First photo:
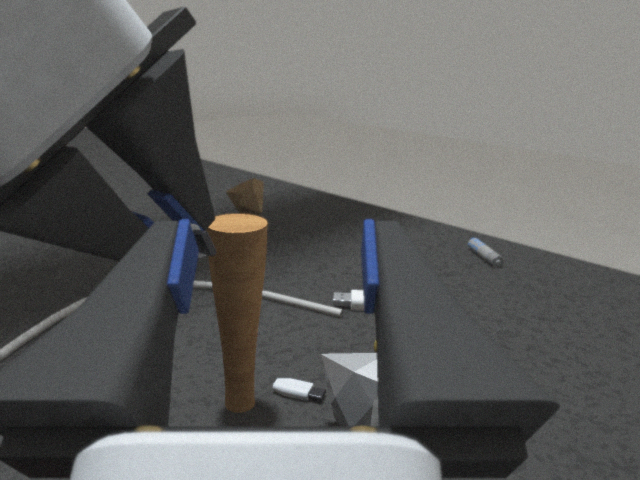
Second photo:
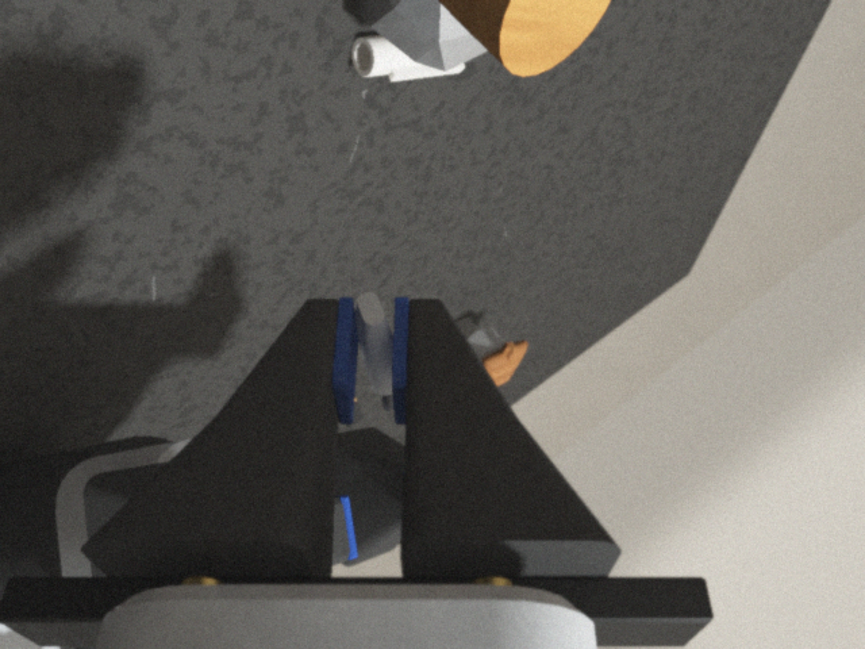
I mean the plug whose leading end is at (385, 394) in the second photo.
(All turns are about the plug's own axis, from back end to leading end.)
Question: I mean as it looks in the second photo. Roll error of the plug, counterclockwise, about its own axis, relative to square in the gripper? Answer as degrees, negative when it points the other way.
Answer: 19
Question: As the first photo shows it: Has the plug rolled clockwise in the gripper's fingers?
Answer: yes
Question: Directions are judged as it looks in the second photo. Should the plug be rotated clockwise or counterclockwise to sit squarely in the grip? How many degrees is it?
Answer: clockwise, 19 degrees
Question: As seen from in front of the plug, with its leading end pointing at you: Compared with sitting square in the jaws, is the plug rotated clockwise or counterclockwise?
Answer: clockwise
